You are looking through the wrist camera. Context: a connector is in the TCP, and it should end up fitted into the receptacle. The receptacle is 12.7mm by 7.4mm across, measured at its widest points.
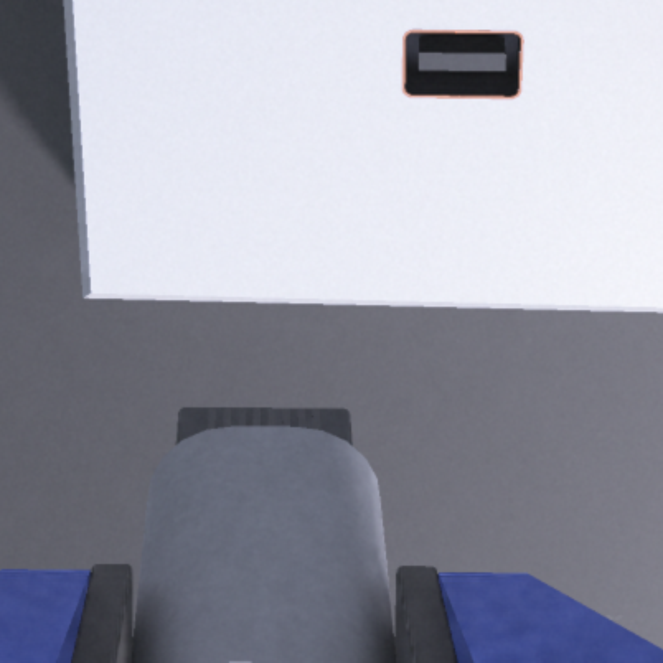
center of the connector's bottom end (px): [264, 446]
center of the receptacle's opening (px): [462, 64]
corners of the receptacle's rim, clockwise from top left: [405, 31], [521, 33], [518, 96], [404, 95]
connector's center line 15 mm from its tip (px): [263, 578]
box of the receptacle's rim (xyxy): [404, 31, 521, 96]
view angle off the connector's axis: 33 degrees
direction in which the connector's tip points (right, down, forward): [0.00, -0.42, 0.91]
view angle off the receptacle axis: 20 degrees
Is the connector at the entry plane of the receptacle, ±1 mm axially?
no
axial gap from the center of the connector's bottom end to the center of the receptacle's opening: 79.7 mm
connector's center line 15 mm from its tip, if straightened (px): [243, 575]
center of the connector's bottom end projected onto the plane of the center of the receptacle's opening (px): [325, 62]
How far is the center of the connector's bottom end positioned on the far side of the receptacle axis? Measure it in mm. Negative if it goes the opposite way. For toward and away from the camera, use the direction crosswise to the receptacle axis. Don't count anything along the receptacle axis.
+0.6
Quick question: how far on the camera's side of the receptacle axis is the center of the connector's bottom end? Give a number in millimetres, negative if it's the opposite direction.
-0.6
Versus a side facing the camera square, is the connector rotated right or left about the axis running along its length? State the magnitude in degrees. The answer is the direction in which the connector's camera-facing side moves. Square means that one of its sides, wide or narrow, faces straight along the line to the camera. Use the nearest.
0 degrees
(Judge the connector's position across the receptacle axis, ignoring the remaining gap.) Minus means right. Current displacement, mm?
15.1 mm
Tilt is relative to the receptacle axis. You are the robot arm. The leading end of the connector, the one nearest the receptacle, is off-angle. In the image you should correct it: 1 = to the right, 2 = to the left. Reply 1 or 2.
1
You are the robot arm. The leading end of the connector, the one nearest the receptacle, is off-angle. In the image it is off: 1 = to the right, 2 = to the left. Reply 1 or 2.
2
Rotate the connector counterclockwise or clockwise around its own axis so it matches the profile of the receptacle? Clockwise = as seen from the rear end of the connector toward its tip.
counterclockwise
